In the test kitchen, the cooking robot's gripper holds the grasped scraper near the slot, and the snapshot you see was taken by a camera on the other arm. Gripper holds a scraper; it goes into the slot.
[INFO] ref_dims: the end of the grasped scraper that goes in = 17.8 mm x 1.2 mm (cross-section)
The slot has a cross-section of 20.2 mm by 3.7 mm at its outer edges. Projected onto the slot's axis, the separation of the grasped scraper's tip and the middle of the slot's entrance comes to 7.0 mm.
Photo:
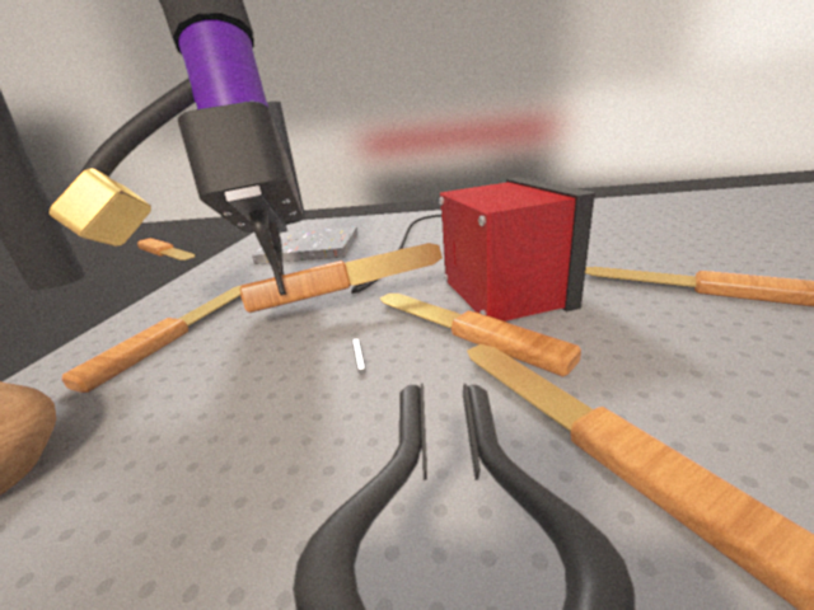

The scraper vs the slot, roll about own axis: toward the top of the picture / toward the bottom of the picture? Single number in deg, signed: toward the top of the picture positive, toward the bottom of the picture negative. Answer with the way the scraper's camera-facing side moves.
25
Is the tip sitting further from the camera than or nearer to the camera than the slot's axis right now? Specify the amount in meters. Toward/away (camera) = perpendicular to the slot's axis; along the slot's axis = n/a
Can't tell exactly from this view: somewhere between 0.0010 m further and 0.0140 m further. I'd look again from closer, or from another side.
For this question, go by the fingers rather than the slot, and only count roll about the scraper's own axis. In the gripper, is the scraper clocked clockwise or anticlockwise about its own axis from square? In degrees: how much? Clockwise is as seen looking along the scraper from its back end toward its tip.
0 deg
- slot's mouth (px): x=454, y=252
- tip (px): x=440, y=251
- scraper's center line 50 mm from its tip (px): x=379, y=266
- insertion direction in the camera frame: [0.96, -0.20, 0.19]
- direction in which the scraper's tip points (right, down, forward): [0.95, -0.25, 0.17]
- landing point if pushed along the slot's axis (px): x=449, y=249
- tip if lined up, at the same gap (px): x=445, y=254
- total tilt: 3 deg
